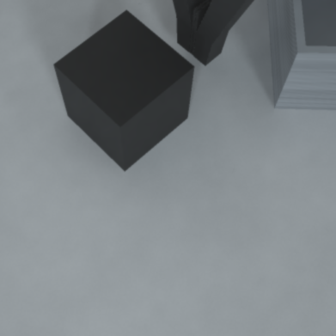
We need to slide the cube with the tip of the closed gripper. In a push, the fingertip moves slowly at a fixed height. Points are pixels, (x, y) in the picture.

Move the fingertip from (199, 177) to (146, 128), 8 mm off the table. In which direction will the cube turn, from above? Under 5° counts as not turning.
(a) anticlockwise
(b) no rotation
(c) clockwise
b
